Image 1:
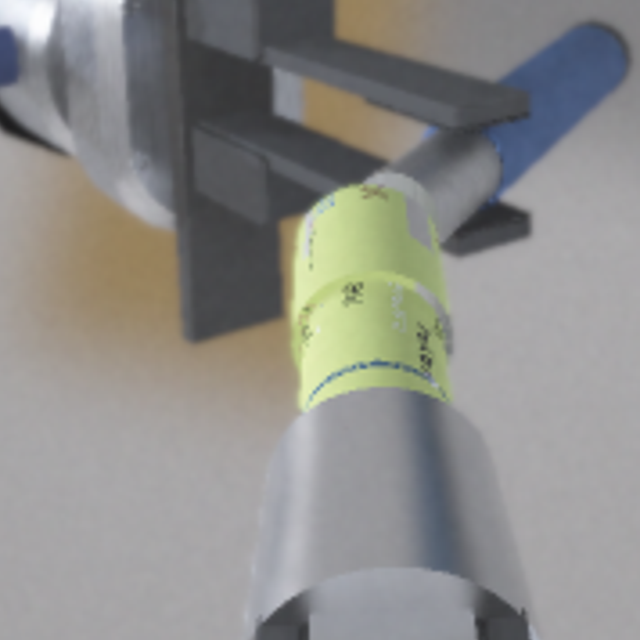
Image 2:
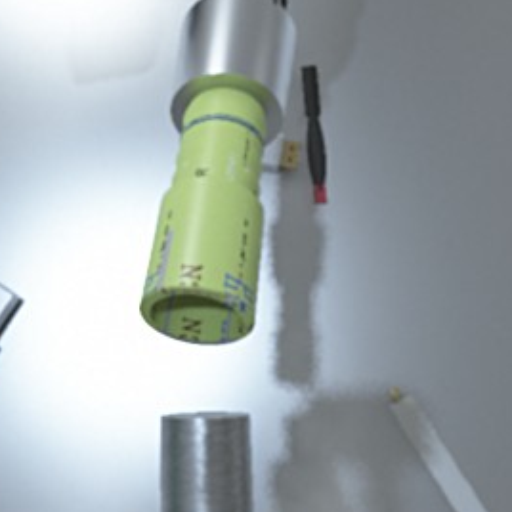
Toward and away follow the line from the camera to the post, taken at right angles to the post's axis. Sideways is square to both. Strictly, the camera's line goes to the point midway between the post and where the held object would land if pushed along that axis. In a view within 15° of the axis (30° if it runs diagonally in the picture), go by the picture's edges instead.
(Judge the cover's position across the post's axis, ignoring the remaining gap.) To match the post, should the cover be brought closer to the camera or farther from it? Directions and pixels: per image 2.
Closer
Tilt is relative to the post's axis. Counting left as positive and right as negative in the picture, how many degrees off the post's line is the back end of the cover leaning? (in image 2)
-8°
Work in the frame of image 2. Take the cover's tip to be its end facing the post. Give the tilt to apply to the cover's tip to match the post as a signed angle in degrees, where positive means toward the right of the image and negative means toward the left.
+8°
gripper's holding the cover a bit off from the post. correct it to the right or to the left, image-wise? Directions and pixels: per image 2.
to the right
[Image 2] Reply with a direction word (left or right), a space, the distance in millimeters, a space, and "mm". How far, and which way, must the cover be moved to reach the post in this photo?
right 1 mm
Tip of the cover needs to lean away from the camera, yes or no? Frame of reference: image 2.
Yes
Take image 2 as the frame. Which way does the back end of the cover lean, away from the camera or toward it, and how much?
Away from the camera, 26 degrees.
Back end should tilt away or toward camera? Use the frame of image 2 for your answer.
toward
